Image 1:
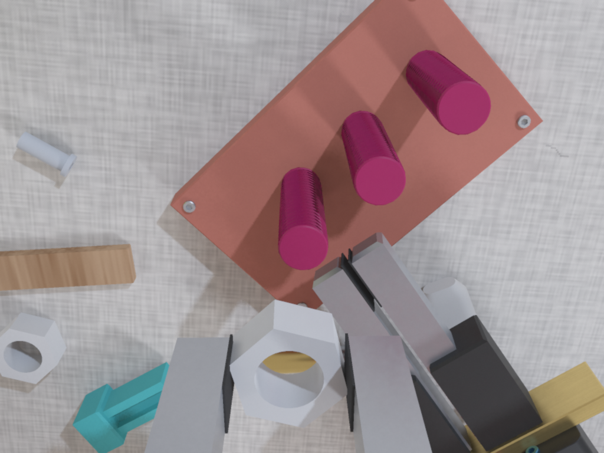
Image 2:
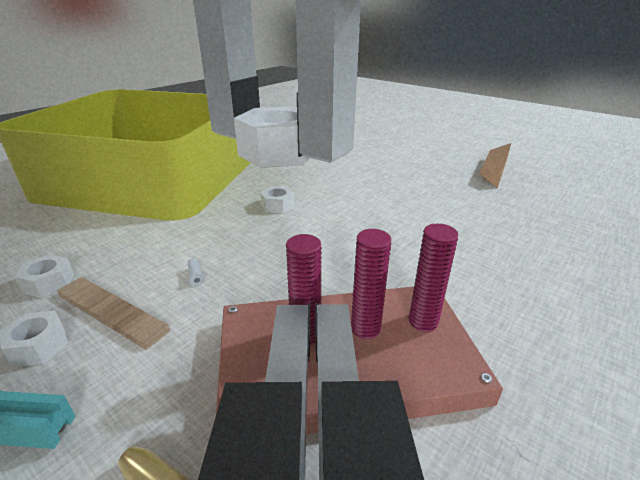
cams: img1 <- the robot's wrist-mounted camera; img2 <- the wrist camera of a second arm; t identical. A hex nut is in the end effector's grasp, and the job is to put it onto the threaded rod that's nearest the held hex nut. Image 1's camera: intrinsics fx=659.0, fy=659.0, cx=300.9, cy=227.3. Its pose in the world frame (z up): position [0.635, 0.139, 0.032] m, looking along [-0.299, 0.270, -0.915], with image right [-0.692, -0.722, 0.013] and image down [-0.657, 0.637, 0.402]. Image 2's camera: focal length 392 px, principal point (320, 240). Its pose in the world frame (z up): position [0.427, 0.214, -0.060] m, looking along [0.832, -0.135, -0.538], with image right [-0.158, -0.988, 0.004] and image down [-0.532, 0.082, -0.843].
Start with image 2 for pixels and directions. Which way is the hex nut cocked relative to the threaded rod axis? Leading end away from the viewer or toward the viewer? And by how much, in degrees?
0 degrees
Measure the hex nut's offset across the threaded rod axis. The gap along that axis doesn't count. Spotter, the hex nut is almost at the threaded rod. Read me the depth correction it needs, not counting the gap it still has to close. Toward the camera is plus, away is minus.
-4 mm
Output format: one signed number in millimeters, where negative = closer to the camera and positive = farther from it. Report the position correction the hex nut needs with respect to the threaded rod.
4
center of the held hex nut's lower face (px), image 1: (289, 347)
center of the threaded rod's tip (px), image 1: (303, 248)
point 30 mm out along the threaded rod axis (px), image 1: (305, 297)
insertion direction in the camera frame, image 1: [-0.01, -0.40, 0.92]
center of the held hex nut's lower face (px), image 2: (279, 153)
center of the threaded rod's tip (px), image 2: (303, 242)
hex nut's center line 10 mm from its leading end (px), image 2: (277, 126)
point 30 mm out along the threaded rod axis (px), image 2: (302, 178)
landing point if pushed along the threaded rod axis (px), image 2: (284, 248)
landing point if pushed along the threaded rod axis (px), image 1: (289, 272)
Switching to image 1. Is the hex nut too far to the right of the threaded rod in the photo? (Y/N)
N
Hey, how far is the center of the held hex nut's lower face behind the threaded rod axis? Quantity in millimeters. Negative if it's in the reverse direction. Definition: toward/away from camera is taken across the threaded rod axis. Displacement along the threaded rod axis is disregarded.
+8
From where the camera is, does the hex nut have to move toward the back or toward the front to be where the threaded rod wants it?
front
